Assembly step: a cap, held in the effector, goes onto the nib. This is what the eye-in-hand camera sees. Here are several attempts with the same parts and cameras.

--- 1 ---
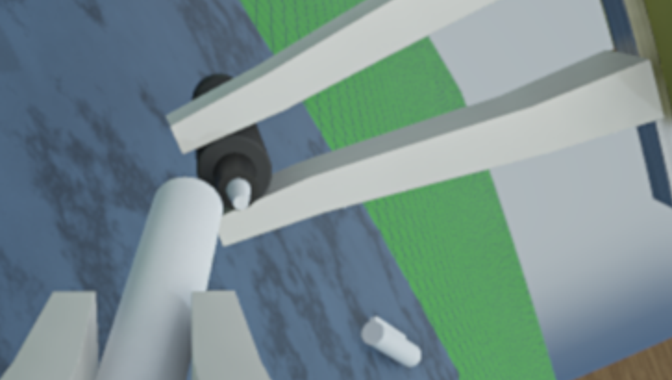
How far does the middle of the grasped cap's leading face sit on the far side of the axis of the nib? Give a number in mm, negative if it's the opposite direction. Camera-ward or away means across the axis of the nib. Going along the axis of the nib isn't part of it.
-1.2

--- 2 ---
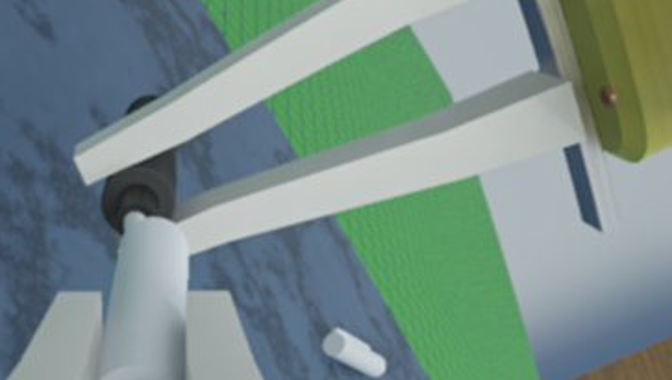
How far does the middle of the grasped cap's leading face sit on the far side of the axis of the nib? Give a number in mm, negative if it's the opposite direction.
1.5
